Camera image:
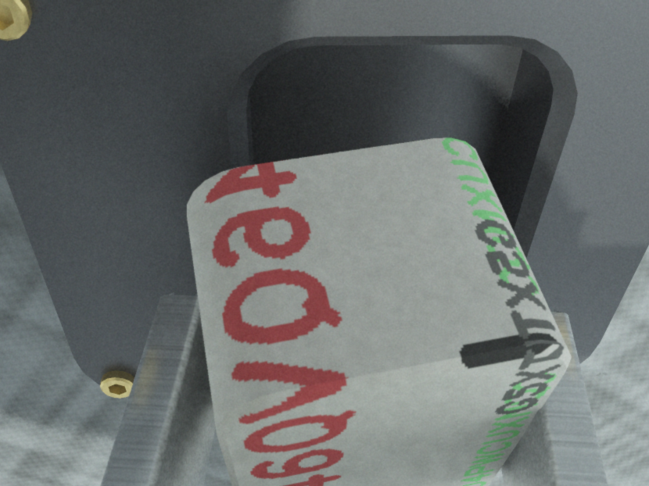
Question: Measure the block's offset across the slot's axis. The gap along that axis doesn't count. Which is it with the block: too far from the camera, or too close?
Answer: Too far from the camera, 0.8 mm.

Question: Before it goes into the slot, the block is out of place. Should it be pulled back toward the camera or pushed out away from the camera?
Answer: Pulled back

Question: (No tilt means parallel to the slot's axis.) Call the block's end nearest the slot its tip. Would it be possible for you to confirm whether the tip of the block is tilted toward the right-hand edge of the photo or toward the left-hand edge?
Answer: It is tilted toward the left-hand edge.

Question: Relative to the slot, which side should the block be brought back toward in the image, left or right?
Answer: Right

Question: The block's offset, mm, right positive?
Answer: -7.8 mm

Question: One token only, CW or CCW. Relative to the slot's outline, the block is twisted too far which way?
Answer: CCW

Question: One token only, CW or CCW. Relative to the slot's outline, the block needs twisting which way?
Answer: CW

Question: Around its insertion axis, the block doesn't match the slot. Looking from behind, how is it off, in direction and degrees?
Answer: Counter-clockwise by 2.1°

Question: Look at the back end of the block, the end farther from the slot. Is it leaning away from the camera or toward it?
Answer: Away

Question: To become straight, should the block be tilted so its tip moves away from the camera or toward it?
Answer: It should be tilted so its tip moves away from the camera.

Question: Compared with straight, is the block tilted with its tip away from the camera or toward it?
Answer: It's tilted with its tip toward the camera.
